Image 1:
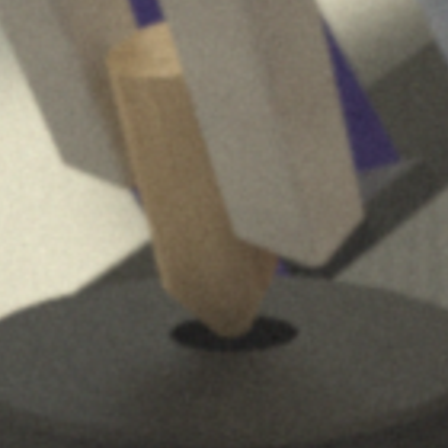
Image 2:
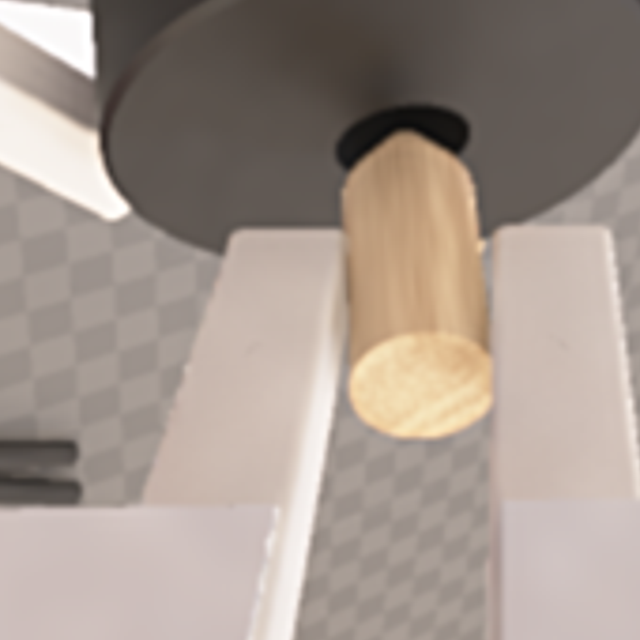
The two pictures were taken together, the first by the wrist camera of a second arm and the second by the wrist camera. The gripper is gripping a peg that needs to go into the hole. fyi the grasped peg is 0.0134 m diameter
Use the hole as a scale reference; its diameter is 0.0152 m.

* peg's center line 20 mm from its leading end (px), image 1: [200, 179]
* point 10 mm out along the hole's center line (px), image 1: [232, 249]
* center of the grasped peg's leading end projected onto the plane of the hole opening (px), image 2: [403, 142]
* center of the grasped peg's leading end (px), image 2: [404, 148]

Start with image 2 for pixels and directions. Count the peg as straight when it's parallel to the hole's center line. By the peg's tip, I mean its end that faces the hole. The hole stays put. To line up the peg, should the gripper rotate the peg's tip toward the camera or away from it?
Rotate the tip 21° toward the camera.

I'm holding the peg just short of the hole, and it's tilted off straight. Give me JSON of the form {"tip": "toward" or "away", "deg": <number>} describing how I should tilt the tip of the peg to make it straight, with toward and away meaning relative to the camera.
{"tip": "toward", "deg": 21}

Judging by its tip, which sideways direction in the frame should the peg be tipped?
Left

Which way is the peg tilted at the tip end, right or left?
Right
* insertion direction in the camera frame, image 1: [0.00, 0.96, 0.27]
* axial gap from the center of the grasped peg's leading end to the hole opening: 0.9 mm
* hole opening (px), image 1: [234, 332]
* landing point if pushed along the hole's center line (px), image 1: [232, 332]
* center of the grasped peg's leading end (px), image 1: [232, 325]
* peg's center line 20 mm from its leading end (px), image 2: [414, 271]
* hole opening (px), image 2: [403, 143]

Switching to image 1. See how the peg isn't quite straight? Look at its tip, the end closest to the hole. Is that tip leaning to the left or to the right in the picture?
Right

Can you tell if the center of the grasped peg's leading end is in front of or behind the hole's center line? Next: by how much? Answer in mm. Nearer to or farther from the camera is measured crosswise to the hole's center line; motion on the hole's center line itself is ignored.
in front, 0.2 mm

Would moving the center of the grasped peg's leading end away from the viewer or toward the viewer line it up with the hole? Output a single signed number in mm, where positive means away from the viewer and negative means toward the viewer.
+0.2
